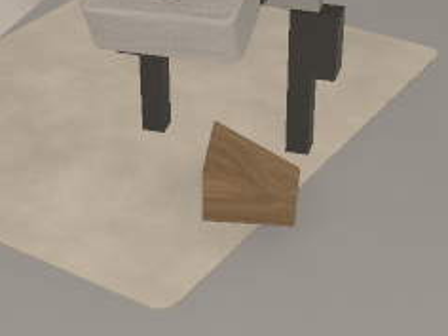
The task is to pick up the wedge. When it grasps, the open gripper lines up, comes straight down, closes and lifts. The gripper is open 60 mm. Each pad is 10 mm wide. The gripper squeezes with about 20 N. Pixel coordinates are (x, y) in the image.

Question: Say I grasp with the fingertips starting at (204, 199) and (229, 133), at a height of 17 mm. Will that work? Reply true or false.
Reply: true
